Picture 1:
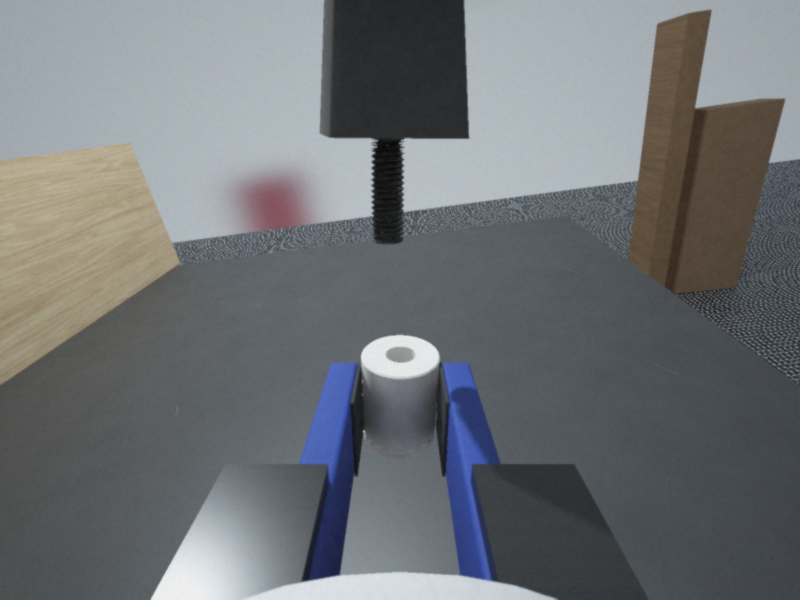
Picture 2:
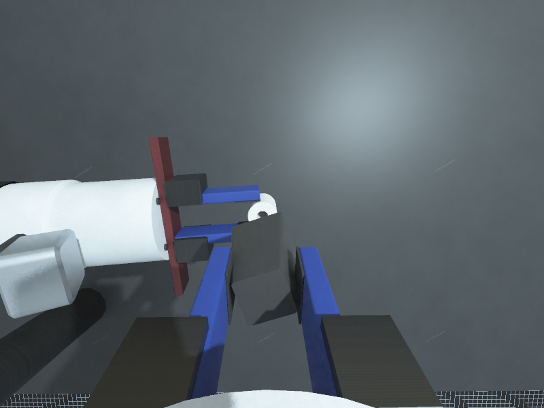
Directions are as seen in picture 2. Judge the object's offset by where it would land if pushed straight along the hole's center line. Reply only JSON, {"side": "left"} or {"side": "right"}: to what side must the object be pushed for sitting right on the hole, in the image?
{"side": "left"}
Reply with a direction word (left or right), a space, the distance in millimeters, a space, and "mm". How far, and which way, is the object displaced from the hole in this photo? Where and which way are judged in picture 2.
right 1.7 mm
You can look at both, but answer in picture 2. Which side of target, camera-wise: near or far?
Near.
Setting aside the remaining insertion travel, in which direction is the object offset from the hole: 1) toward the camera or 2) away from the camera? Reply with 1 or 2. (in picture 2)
1
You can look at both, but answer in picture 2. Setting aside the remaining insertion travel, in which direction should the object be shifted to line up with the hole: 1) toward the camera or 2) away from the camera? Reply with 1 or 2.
2
